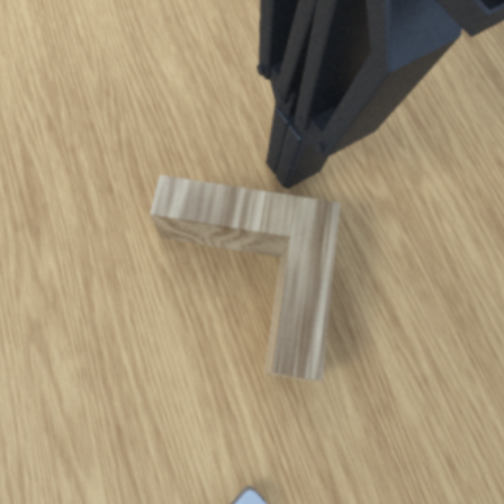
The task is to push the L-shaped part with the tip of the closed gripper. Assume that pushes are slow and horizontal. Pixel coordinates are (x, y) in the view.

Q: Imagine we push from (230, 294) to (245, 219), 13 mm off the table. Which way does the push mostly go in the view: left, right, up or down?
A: up

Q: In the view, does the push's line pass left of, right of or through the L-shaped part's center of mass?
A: Left of it

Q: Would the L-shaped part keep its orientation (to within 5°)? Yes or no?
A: No
